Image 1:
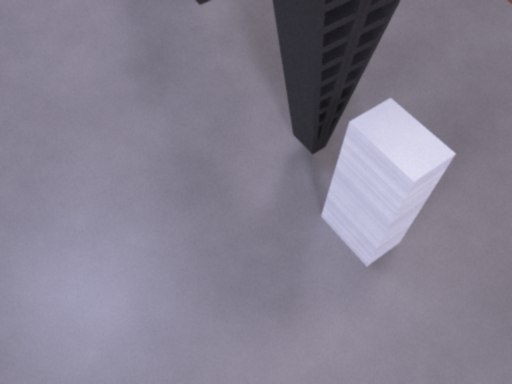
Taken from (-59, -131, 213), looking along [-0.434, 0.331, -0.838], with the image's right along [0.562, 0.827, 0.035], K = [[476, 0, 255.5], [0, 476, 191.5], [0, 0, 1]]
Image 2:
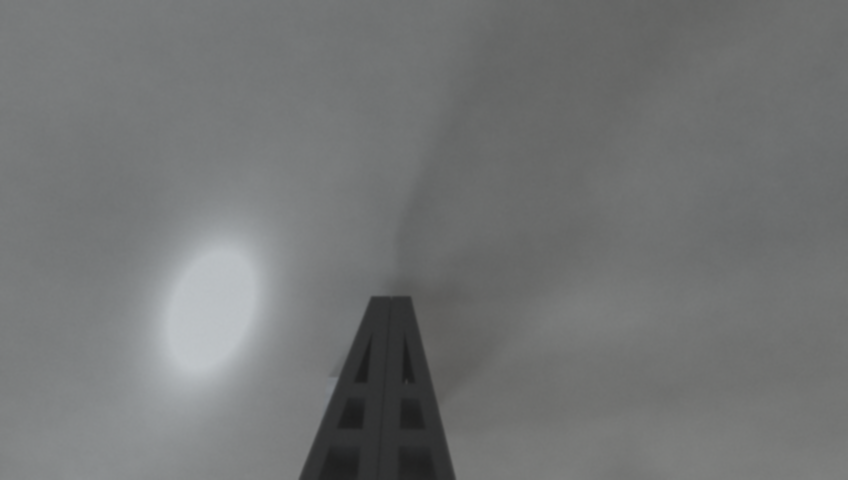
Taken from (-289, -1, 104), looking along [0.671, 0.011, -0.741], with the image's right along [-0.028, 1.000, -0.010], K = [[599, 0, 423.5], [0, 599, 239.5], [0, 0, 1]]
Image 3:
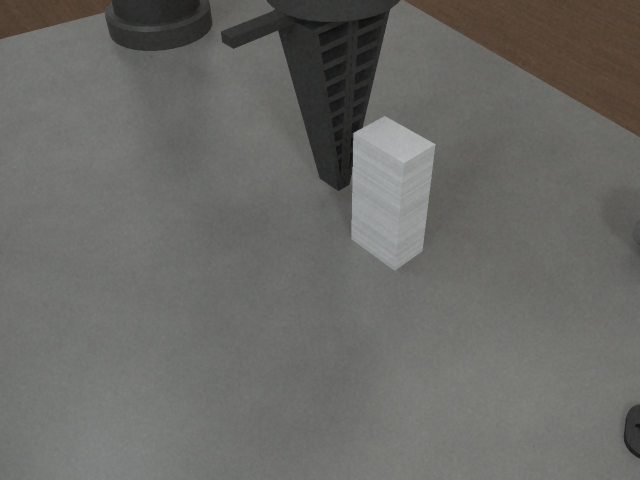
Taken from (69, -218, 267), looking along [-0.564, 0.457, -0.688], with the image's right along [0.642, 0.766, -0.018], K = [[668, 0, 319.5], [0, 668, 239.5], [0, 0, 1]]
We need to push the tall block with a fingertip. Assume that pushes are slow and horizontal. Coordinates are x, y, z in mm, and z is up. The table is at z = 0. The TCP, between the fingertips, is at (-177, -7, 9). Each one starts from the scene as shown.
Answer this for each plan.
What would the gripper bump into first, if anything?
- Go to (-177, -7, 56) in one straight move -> Nothing
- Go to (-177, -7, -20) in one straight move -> The table
